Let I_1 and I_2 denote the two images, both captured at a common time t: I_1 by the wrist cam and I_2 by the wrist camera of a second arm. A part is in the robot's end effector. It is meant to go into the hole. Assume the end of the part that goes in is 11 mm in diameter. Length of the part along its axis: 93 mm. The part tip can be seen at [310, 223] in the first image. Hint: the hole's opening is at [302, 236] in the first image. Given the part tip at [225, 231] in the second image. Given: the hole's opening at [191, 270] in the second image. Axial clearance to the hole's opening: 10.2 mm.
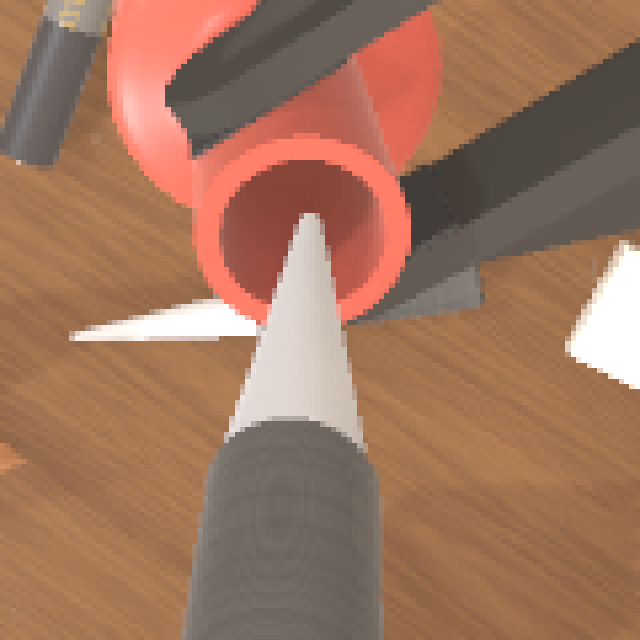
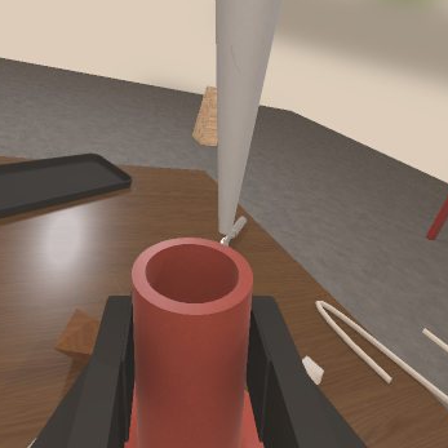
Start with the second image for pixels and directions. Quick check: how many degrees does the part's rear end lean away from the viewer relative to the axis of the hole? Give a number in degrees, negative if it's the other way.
+6

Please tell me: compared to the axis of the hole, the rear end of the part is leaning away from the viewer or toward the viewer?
away

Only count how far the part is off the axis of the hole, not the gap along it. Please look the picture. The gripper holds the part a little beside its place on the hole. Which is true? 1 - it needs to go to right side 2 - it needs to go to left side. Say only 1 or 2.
2

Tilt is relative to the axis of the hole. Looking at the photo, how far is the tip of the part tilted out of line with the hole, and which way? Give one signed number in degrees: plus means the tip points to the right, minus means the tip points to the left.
-3°

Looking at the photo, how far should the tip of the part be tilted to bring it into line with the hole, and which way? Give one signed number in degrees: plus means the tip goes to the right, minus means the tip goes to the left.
3°

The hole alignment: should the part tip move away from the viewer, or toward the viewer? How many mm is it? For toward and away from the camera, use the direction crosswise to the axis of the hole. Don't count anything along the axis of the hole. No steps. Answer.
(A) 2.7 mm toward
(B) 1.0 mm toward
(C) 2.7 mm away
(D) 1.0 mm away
C

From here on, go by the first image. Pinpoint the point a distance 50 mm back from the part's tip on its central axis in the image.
[288, 547]

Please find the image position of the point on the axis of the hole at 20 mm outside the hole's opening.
[319, 330]

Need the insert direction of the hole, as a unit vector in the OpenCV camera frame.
[0.01, -0.36, 0.93]

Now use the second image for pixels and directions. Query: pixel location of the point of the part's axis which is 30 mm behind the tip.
[242, 54]

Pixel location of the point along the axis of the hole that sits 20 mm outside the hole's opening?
[193, 171]

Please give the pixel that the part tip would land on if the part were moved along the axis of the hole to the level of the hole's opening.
[222, 281]

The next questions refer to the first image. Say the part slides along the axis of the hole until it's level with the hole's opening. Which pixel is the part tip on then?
[302, 181]

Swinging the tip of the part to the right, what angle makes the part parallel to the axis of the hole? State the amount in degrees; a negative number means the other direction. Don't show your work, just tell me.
-6
